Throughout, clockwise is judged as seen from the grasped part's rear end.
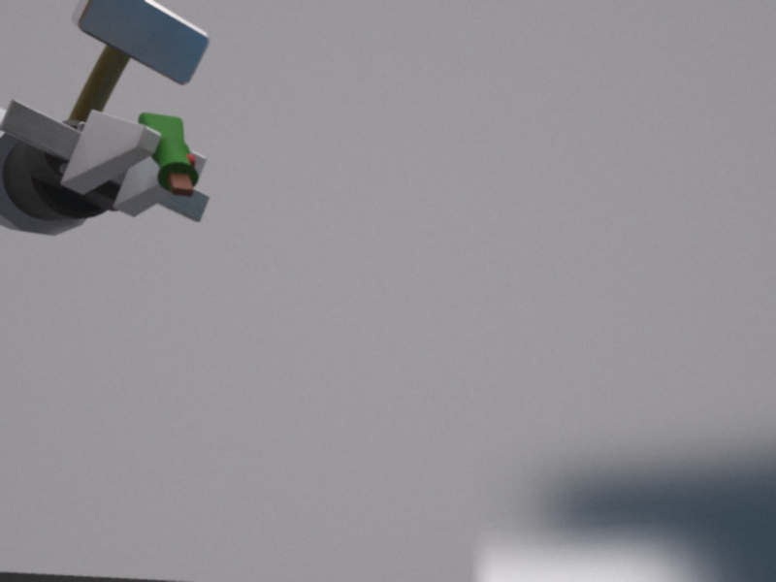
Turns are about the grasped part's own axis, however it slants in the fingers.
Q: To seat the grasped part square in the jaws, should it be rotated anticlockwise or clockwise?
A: anticlockwise

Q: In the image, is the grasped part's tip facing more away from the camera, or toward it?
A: toward
